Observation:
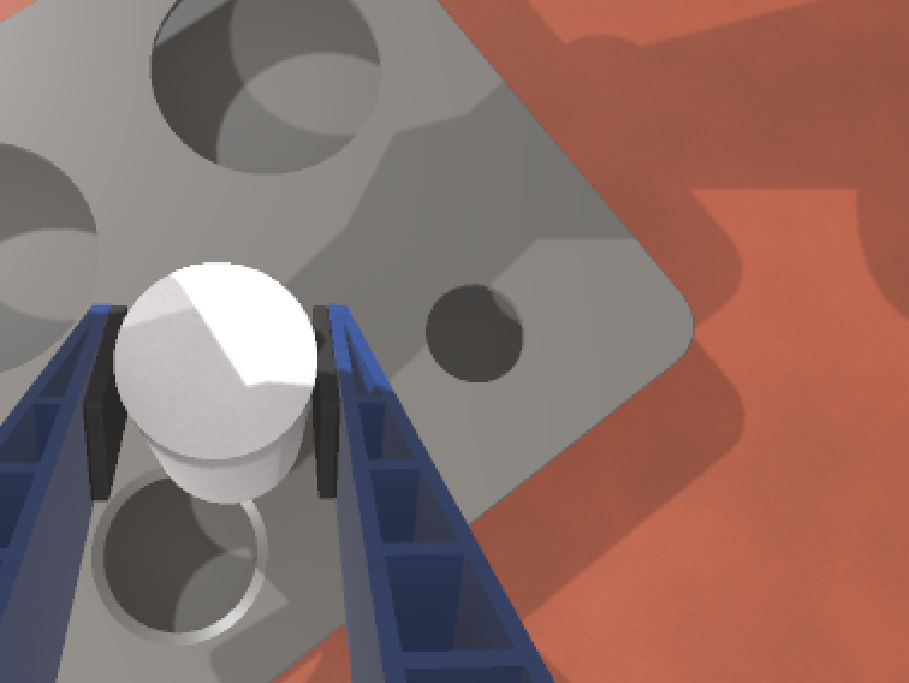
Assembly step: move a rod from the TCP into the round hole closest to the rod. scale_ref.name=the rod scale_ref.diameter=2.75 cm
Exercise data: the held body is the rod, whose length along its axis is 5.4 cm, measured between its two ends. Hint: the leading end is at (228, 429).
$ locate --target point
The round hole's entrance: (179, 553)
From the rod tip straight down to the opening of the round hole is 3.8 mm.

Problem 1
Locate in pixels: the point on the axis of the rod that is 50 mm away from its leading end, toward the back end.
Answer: (217, 365)

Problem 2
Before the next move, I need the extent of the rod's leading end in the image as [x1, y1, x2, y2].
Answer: [154, 357, 302, 503]

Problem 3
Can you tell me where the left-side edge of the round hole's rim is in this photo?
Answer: (102, 553)

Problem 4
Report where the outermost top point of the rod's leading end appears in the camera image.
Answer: (230, 357)

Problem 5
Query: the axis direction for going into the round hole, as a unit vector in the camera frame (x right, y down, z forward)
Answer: [-0.05, 0.24, 0.97]

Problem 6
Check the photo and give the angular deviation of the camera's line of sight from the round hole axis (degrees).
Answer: 6°

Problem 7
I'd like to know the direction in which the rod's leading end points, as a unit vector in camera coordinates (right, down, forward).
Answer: [-0.07, 0.30, 0.95]

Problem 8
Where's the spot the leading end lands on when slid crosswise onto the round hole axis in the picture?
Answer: (177, 553)

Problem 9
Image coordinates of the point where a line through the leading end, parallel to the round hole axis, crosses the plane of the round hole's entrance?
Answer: (229, 431)

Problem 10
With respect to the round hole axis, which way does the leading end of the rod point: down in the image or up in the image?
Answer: Down

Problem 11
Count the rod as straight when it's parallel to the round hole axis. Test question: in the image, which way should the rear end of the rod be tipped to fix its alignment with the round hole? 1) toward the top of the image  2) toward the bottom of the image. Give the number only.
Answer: 2

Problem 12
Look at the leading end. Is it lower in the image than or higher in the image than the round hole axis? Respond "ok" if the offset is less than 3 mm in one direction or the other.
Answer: Higher

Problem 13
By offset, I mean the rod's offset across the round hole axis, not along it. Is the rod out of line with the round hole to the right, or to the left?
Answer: right

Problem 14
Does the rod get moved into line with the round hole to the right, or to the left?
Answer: left
